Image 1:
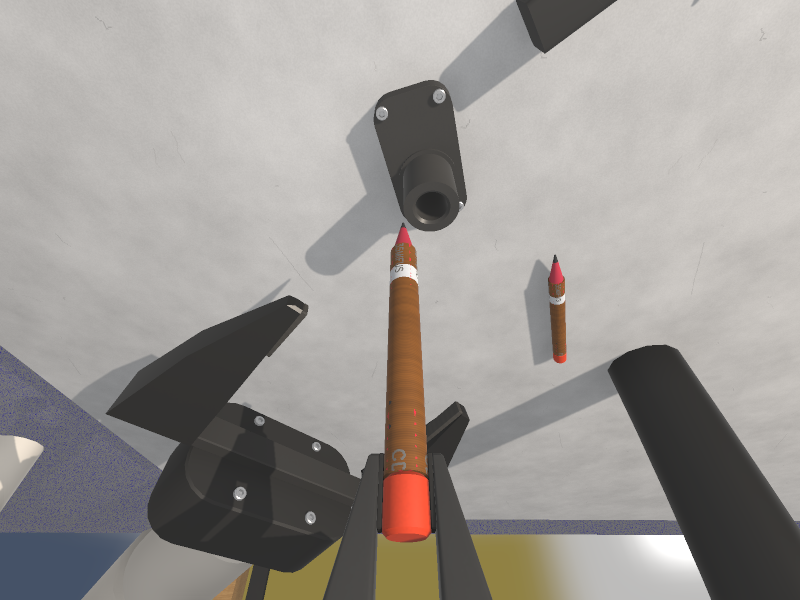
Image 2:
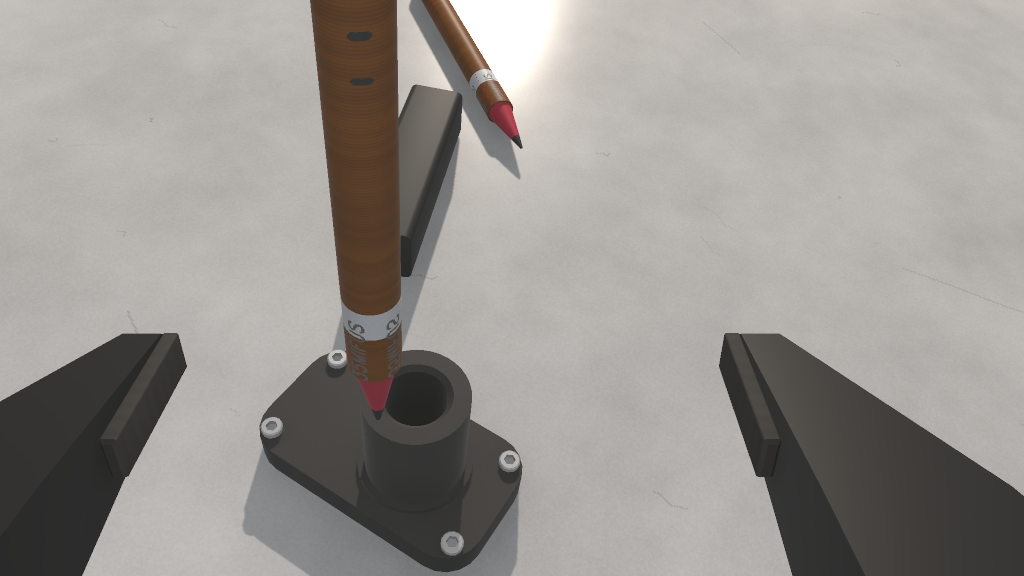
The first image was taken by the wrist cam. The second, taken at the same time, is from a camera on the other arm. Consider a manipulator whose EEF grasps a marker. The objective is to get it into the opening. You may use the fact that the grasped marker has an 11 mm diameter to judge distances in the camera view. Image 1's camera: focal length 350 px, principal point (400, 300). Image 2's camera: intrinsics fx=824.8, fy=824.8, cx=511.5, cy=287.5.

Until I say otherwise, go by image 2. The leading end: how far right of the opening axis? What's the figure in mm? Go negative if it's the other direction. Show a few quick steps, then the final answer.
Leading end at (378, 418), opening at (416, 395)
Gap along the axis ≈ 8.3 mm
Pushed straight in, it lands at (379, 436)
Its miss has a component of 37.9 px left
Scale that way ≈ 4.27 px/mm
Offset = 37.9 / 4.27 = 8.9 mm
Answer: -8.9
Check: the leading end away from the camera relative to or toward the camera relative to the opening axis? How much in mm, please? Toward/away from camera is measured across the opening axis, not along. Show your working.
Image 2: leading end at (378, 418), opening at (416, 395)
Image 1: leading end at (403, 223), opening at (431, 208)
Let g be the gap along the axis, d the offset away from image 2's camera, and s the offset to the right in image 2
s ≈ -8.9 mm
In image 2 it looks -5.0 mm out along the axis: 0.54 g + 0.84 d + 0.03 s = -5.0
In image 1 it looks 5.1 mm out along the axis: 0.51 g - 0.59 d + 0.62 s = 5.1
Solving: g = 8.2 mm, d = -10.9 mm
Answer: toward, 10.9 mm
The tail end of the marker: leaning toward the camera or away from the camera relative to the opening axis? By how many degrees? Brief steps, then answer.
Leading end at (378, 418)
50 mm back along its center line: (369, 270)
If it were straight, that would be at (369, 270)
The difference has a component of 0.0 px away from the camera
At about 4.22 px/mm, that's 0.0 / 4.22 = 0.0 mm
Its tail end leans asin(0.0 / 50) = 0° that way
Answer: 0 degrees
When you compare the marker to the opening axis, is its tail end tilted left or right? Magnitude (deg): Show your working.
Leading end at (378, 418)
50 mm back along its center line: (369, 270)
If it were straight, that would be at (369, 270)
The difference has a component of 0.0 px right
At about 5.7 px/mm, that's 0.0 / 5.7 = 0.0 mm
Its tail end leans asin(0.0 / 50) = 0° that way
Answer: 0 degrees
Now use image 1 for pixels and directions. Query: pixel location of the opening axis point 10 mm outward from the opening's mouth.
(432, 219)
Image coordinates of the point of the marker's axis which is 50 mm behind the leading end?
(404, 298)
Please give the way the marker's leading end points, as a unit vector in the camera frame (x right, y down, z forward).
[0.00, -0.71, 0.71]
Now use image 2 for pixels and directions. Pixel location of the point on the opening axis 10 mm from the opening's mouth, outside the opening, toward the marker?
(416, 371)
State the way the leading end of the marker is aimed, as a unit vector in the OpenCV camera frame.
[-0.09, 0.64, 0.76]
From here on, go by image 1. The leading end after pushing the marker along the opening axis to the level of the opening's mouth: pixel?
(403, 214)
